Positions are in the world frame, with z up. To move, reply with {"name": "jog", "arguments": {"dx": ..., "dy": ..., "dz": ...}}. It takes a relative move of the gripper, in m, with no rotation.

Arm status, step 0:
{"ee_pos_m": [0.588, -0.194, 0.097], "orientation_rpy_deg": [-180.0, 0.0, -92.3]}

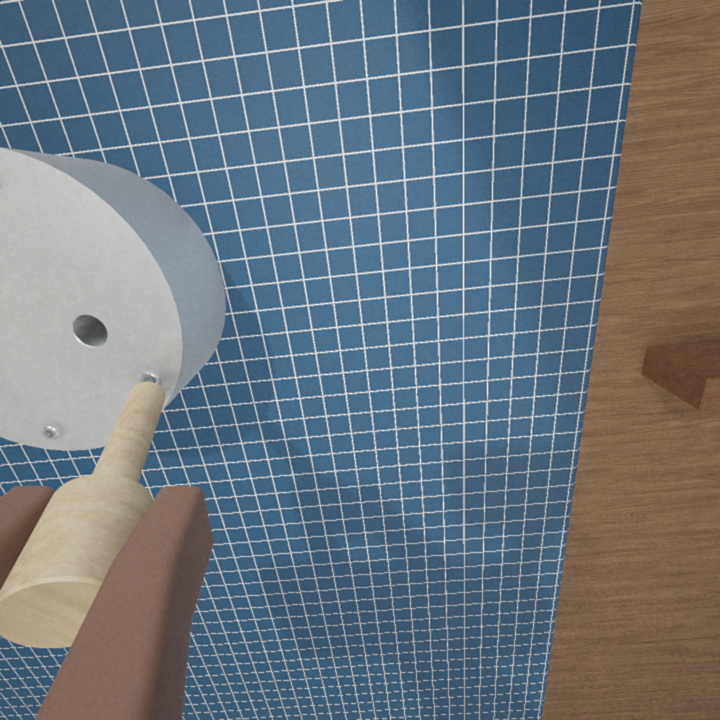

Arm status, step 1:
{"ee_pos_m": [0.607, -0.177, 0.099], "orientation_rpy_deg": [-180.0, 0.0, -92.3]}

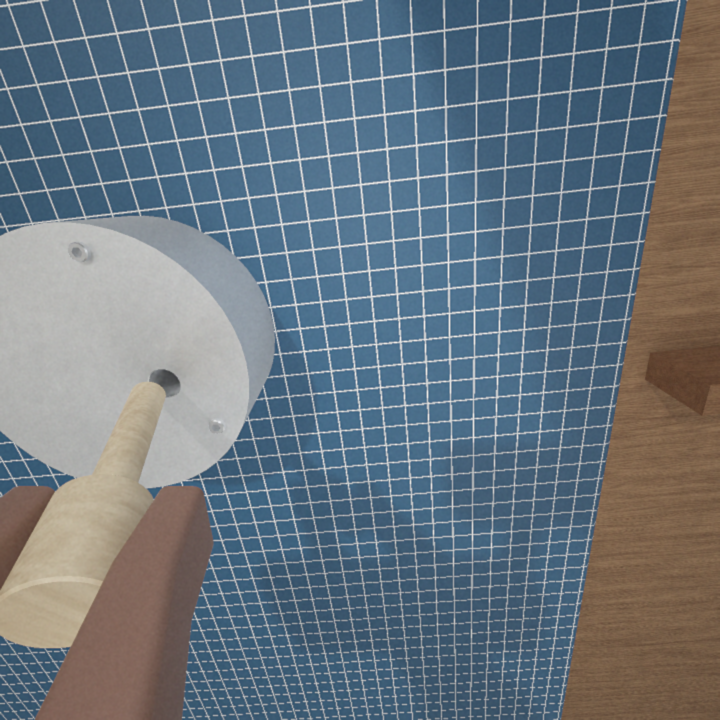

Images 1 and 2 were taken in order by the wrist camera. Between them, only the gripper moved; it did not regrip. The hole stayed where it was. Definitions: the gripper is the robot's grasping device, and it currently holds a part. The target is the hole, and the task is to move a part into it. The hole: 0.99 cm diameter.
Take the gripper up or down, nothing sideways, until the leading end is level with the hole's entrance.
{"name": "jog", "arguments": {"dx": 0.000, "dy": 0.000, "dz": -0.008}}

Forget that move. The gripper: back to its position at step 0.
{"name": "jog", "arguments": {"dx": -0.019, "dy": -0.017, "dz": -0.002}}

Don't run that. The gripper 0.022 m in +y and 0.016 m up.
{"name": "jog", "arguments": {"dx": 0.000, "dy": 0.022, "dz": 0.016}}

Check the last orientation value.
[-180.0, 0.0, -92.3]
